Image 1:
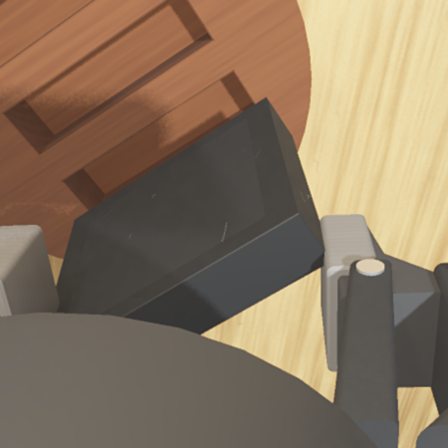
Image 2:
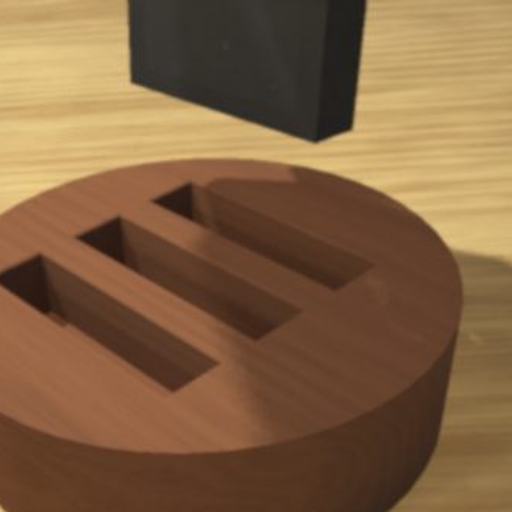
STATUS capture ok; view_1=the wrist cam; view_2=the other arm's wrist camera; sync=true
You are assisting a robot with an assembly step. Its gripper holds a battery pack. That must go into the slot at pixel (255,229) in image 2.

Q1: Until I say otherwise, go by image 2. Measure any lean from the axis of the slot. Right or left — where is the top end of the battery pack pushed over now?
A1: It is pushed over to the right.
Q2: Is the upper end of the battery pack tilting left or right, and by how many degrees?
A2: Right, 2.7 degrees
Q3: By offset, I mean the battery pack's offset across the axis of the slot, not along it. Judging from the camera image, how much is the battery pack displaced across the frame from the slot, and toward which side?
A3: 5.0 mm toward the left
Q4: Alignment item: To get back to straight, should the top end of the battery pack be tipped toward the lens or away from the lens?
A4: The top end should be tipped 4.8° toward the lens.
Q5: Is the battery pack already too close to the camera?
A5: No
